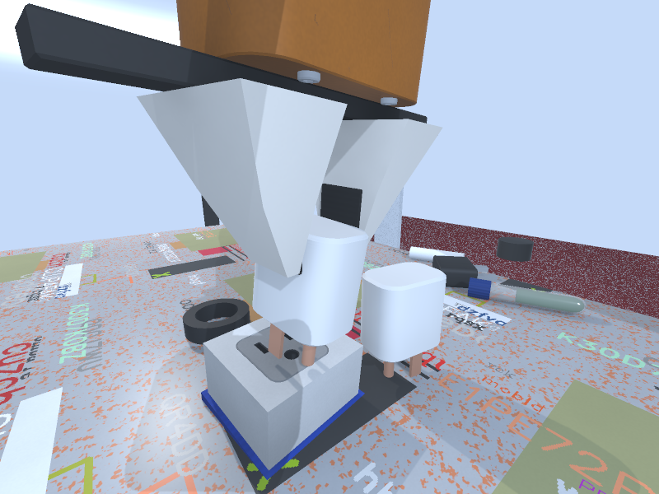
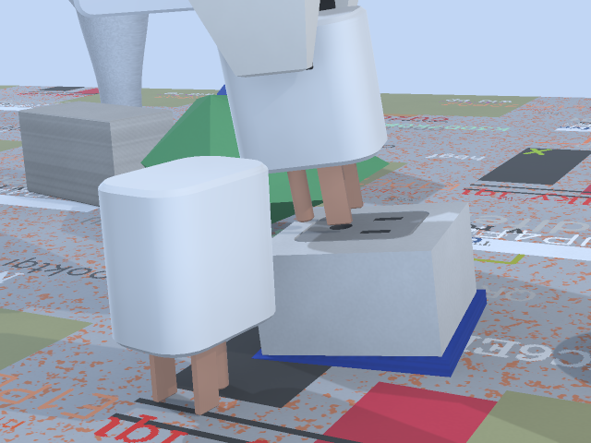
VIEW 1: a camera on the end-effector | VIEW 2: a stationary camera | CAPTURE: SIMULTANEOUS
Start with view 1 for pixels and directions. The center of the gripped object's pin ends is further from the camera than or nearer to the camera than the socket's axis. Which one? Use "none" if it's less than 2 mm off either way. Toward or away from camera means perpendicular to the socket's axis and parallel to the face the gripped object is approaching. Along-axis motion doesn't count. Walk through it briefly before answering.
View 1: tip at (296, 354), socket at (282, 347)
View 2: tip at (327, 217), socket at (362, 225)
Let g be the gap along the axis, d the offset away from view 1's camera, and s the offset to the right in view 1
s ≈ 5.5 mm
In view 1 it looks -3.0 mm out along the axis: 0.79 g + 0.61 d - 0.02 s = -3.0
In view 2 it looks 3.1 mm out along the axis: 0.97 g - 0.19 d - 0.13 s = 3.1
Solving: g = 2.4 mm, d = -7.8 mm
=> nearer

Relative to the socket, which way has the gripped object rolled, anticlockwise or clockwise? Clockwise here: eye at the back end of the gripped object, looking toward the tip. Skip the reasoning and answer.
anticlockwise

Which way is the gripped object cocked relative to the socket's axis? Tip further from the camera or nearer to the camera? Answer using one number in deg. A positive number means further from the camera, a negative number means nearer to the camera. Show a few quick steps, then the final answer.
If it were straight, the gripped object would be seen about 51° from end-on
It's seen about 53° from end-on
Its back end leans 53 - 51 = 2° further from the camera, so its tip points nearer to the camera
=> -2

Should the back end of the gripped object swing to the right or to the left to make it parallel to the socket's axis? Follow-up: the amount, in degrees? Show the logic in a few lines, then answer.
Tip at (296, 354)
50 mm back along its center line: (312, 227)
If it were straight, that would be at (299, 227)
The difference has a component of 12.9 px to the right
At about 3.05 px/mm, that's 12.9 / 3.05 = 4.2 mm
Its back end leans asin(4.2 / 50) = 5° that way, so its tip points to the left
=> left, 5°

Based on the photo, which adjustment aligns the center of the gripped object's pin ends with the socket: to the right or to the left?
left
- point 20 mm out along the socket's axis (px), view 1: (282, 303)
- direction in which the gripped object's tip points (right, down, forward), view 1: [-0.13, 0.95, 0.29]
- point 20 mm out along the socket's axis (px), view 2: (354, 149)
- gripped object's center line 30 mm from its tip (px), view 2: (306, 105)
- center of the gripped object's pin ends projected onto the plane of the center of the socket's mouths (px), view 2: (328, 226)
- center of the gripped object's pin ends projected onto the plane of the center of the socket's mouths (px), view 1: (296, 359)
